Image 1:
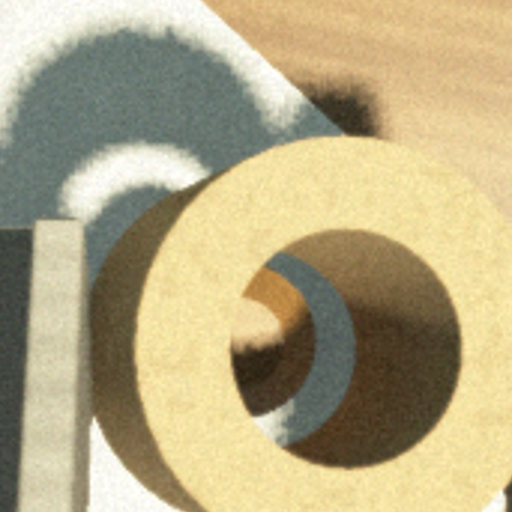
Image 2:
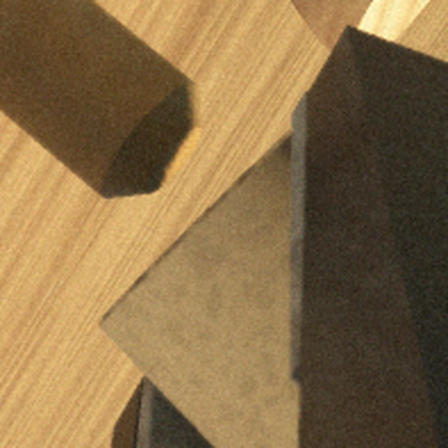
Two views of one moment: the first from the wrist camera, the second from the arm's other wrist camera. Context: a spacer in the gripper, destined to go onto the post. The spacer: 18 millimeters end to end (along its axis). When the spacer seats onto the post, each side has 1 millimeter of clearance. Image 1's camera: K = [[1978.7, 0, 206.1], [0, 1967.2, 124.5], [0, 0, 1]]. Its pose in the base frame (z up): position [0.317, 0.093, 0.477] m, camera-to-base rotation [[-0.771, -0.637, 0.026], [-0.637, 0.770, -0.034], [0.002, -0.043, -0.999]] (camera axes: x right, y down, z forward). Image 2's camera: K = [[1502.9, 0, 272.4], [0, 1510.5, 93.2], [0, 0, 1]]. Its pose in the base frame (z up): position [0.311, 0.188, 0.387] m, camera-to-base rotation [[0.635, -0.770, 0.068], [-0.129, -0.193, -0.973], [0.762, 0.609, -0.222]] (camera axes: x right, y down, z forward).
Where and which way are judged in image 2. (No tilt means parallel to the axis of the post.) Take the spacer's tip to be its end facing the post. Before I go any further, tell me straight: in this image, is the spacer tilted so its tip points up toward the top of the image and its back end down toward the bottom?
Yes
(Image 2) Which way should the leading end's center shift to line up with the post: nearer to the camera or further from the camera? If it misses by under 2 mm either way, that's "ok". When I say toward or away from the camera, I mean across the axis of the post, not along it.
ok
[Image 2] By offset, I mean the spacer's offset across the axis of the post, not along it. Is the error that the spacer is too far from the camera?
Yes
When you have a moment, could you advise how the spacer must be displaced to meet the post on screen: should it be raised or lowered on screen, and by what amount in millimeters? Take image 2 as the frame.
Raised, 0.8 mm
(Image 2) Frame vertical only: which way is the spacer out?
Toward the bottom
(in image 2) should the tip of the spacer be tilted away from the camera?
yes
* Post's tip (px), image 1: [238, 343]
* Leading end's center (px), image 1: [258, 348]
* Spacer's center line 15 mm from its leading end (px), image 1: [328, 348]
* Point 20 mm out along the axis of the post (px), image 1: [245, 372]
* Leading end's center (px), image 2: [212, 209]
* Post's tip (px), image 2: [173, 160]
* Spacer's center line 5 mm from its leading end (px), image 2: [269, 268]
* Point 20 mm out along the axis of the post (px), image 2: [428, 372]
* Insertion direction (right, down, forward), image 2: [-0.76, -0.61, 0.22]
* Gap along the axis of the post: 3.7 mm
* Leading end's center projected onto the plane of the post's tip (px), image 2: [167, 172]
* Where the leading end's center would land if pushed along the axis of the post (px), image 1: [256, 344]
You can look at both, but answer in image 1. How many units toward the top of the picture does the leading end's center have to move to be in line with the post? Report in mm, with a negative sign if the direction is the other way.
0.0
